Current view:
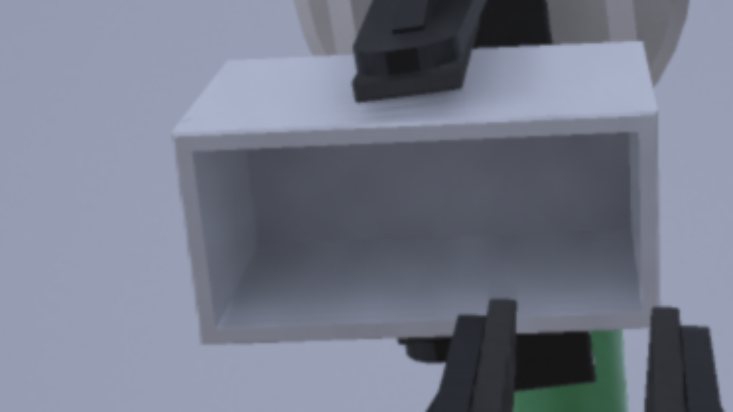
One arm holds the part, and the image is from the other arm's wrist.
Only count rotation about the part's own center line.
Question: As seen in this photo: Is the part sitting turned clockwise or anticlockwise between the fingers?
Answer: Clockwise
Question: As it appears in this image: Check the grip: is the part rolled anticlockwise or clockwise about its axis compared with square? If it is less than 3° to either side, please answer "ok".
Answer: Clockwise
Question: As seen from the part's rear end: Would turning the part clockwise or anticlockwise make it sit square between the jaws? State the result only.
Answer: Clockwise
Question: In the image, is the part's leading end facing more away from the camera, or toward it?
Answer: Toward
